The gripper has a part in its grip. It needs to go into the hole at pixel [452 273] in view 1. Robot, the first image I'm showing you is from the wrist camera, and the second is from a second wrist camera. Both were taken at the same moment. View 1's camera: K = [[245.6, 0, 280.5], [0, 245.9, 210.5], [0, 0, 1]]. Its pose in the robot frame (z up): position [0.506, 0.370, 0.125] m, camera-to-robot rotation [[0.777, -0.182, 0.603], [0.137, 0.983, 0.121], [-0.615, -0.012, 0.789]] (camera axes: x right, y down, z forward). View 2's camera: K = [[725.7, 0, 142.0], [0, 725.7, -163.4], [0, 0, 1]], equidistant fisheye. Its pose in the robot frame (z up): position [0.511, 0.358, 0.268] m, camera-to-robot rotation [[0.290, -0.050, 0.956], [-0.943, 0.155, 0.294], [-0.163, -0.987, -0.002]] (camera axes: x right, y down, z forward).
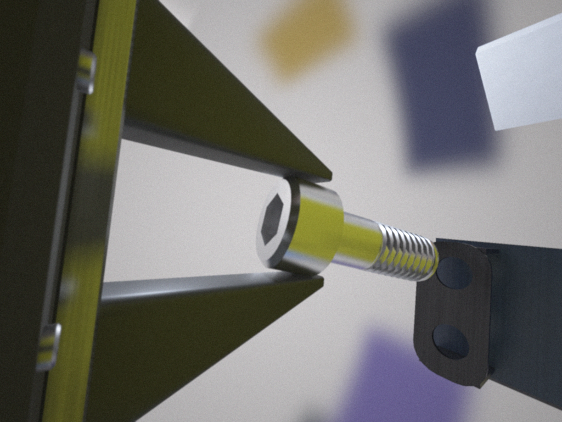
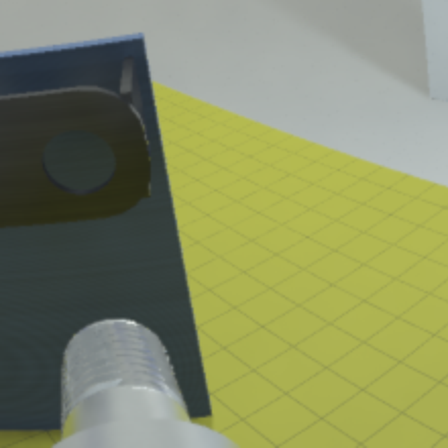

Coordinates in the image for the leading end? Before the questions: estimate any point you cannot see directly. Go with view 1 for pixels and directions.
(417, 258)
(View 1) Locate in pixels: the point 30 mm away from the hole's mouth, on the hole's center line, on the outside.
(434, 275)
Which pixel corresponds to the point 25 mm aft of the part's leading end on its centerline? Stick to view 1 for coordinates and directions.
(372, 246)
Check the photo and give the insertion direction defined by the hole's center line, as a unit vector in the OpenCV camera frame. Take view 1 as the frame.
[0.78, 0.10, 0.61]
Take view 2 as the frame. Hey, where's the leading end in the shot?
(114, 362)
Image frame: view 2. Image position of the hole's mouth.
(78, 162)
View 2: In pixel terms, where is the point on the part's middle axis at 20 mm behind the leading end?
(122, 409)
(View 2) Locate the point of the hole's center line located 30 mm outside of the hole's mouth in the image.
(67, 215)
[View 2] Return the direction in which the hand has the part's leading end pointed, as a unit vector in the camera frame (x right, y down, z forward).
[-0.10, 0.29, 0.95]
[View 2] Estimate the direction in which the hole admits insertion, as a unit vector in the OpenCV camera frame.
[0.01, 0.00, 1.00]
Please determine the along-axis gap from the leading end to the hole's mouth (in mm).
75.7 mm
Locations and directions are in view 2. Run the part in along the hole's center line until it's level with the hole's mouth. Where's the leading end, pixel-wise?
(126, 187)
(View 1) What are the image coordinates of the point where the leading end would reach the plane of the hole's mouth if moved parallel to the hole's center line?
(472, 256)
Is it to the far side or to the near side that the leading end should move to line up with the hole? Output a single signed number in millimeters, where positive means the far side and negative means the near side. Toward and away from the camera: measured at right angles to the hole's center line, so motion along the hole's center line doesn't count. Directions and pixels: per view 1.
+12.5
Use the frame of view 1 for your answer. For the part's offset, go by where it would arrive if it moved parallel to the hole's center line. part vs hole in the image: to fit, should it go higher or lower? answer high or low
low
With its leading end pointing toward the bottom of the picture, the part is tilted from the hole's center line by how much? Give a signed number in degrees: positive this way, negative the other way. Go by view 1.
+13
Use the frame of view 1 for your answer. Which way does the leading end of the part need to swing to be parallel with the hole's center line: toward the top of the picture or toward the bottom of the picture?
up
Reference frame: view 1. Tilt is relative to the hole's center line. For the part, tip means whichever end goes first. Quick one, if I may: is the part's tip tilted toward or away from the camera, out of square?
Toward
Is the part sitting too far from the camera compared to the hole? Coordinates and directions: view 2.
Yes
